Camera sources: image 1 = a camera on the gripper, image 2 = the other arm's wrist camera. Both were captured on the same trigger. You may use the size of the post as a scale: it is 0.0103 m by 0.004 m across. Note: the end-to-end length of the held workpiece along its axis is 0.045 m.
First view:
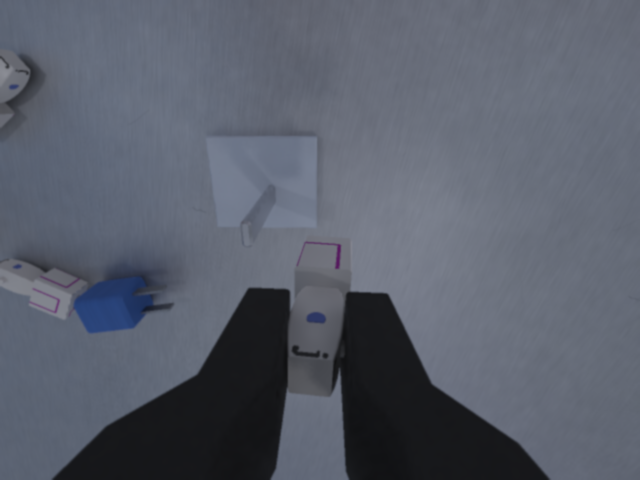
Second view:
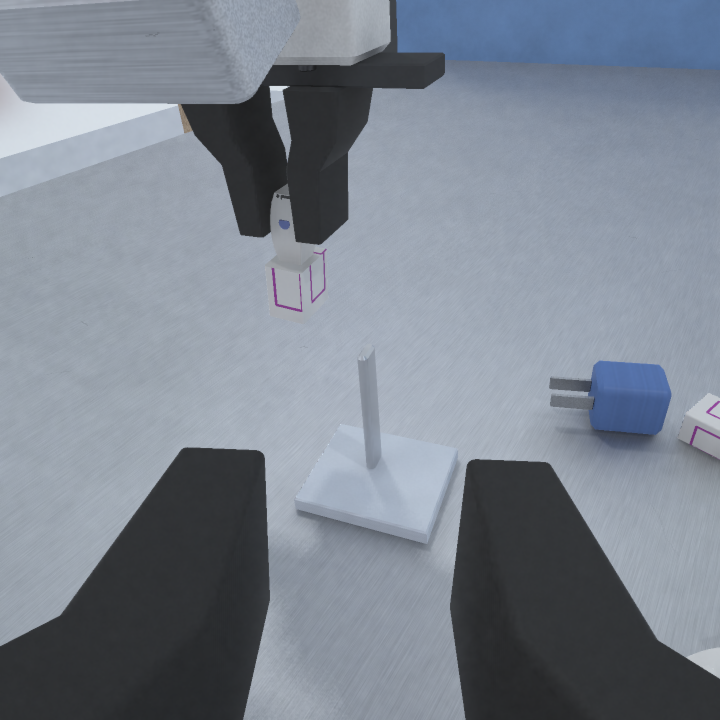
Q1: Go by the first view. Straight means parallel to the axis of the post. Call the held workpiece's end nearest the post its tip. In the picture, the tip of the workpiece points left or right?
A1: right

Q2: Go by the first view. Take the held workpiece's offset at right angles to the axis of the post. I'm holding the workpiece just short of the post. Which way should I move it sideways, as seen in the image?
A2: Left.

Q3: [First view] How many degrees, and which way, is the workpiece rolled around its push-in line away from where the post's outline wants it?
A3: 2° clockwise.
